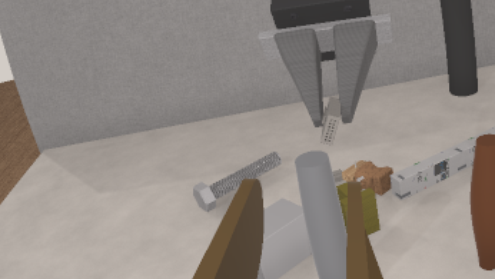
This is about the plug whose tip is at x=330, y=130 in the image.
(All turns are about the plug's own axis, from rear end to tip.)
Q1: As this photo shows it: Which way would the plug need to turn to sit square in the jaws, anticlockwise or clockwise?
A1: Anticlockwise
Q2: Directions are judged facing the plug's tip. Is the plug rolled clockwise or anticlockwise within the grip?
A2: Clockwise
